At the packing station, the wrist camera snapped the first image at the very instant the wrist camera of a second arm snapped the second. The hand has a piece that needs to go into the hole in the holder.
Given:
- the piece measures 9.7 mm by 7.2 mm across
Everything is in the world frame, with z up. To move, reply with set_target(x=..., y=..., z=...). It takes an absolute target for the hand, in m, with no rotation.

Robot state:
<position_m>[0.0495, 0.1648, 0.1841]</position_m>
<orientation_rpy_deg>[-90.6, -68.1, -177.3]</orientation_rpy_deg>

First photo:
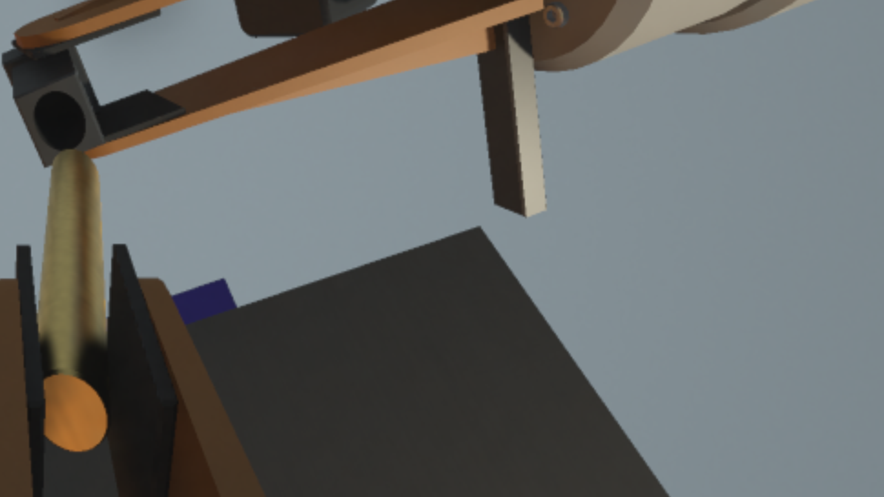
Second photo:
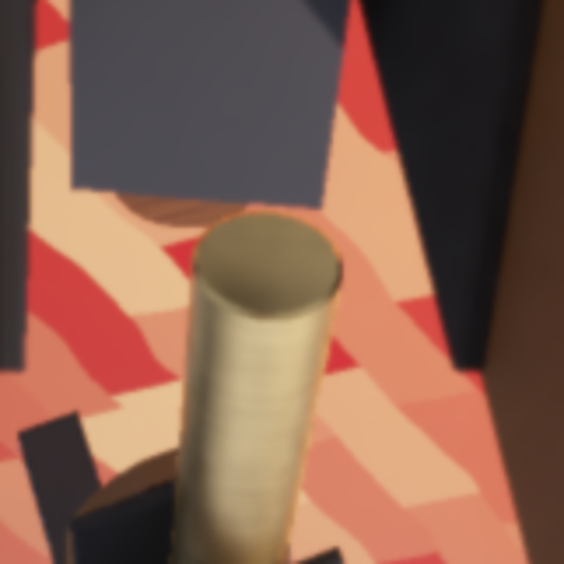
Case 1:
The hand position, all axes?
[0.0495, 0.1648, 0.1841]
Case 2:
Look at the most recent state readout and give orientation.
[-90.6, -68.1, -177.3]
